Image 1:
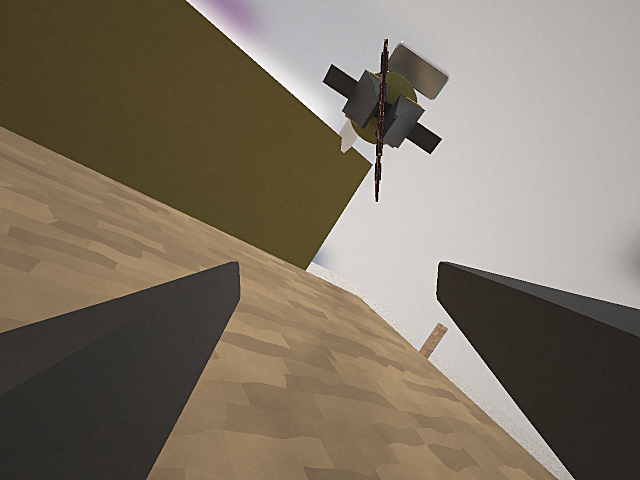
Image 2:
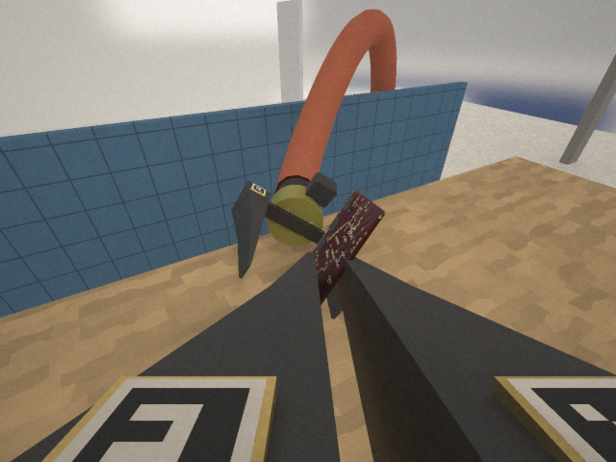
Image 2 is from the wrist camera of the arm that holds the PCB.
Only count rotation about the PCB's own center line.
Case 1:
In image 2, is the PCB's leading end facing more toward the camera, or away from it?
Away

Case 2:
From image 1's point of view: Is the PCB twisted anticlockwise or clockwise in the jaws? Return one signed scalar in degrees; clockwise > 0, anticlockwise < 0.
-32
